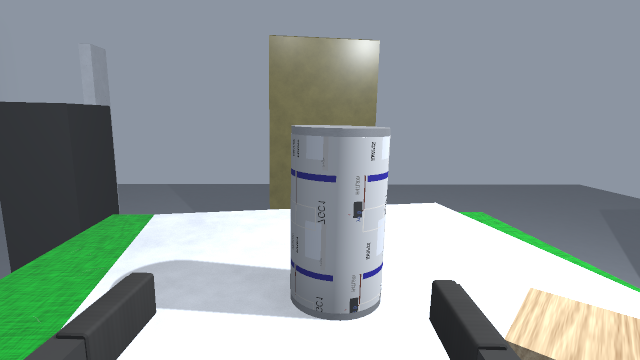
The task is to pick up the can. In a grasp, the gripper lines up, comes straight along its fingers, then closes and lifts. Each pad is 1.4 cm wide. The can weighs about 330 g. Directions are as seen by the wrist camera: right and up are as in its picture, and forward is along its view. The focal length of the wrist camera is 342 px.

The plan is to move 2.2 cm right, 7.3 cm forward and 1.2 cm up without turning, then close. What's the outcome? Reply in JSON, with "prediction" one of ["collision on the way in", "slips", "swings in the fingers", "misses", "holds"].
{"prediction": "misses"}
